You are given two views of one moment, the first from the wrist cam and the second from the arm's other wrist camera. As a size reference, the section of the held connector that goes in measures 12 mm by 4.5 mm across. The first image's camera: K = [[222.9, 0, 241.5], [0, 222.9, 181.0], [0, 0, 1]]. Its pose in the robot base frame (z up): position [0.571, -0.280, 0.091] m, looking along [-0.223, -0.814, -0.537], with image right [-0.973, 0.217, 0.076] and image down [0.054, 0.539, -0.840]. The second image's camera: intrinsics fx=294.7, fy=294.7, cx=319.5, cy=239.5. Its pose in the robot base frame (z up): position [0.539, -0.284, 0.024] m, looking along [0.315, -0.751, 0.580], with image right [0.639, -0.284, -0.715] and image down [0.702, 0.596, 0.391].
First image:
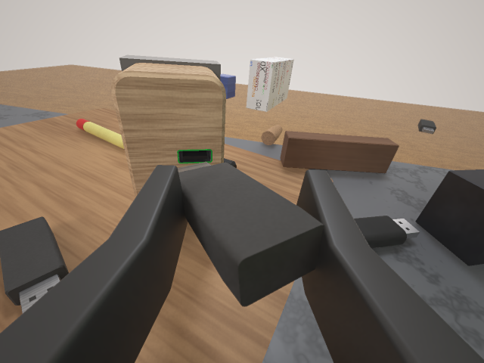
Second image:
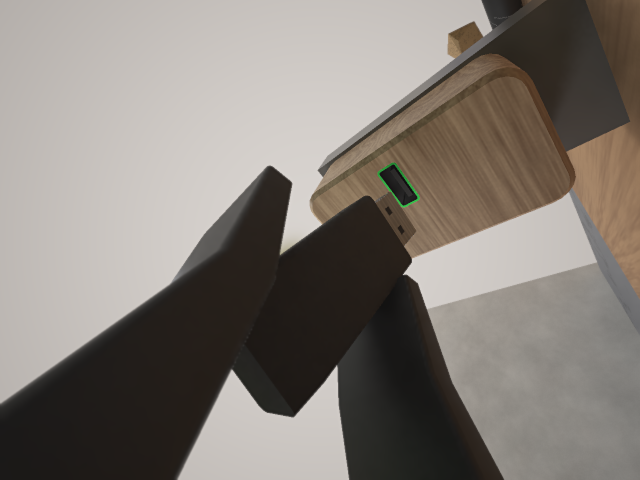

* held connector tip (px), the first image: (191, 171)
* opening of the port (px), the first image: (195, 156)
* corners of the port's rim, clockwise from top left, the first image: (178, 151), (211, 150), (211, 161), (179, 162)
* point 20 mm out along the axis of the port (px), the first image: (198, 184)
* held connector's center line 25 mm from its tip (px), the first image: (220, 199)
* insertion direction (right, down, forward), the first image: [-0.22, -0.54, 0.81]
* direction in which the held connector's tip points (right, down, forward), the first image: [-0.48, -0.33, 0.81]
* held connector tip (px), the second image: (397, 214)
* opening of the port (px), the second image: (398, 185)
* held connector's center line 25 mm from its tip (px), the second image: (345, 264)
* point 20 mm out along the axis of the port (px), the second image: (391, 225)
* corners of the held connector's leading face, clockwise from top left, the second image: (377, 198), (391, 190), (417, 231), (402, 237)
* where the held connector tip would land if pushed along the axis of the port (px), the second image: (400, 191)
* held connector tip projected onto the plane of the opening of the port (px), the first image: (190, 155)
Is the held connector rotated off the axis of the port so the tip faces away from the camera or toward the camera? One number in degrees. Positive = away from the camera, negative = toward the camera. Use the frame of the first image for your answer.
11.2
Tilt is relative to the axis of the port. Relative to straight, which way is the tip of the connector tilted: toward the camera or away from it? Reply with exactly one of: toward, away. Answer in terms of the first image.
away
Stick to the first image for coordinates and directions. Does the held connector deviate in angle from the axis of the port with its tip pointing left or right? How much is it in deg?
left, 15.9°
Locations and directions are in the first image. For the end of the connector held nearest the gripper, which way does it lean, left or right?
right
